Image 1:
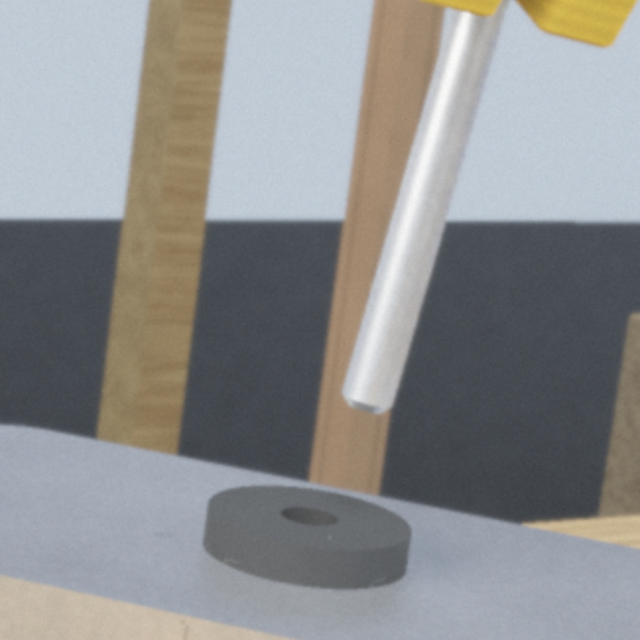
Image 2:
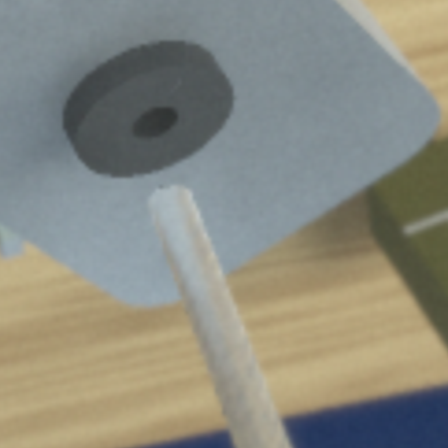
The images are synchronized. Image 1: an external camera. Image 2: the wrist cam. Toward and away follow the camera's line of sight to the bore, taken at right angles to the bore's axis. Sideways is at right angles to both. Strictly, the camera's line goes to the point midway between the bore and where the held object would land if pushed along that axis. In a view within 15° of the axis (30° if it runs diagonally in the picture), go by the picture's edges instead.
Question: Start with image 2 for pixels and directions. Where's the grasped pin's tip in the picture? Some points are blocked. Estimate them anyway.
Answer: (167, 194)
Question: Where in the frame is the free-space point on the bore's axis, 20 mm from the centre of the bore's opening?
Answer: (243, 277)
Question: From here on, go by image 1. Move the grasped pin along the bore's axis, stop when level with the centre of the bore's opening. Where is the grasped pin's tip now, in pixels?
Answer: (349, 518)
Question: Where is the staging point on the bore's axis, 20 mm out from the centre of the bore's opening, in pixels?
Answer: (339, 289)
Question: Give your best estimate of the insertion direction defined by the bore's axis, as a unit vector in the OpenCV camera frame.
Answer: [-0.11, 0.98, 0.18]
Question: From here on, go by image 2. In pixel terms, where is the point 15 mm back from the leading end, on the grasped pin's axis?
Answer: (214, 319)
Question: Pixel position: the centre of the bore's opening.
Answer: (154, 122)
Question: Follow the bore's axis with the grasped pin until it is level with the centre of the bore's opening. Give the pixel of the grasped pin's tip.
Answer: (126, 120)
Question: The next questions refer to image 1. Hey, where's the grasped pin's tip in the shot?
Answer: (364, 408)
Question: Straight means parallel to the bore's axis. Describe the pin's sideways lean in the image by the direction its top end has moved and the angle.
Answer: Right, 8°
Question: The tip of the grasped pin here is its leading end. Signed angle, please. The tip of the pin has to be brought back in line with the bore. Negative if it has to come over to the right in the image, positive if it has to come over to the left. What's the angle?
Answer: -8°
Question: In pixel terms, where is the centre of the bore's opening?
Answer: (309, 516)
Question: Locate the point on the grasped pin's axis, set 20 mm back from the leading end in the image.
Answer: (429, 183)
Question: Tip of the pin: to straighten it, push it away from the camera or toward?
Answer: Away
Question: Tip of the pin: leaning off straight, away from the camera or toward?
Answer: Toward
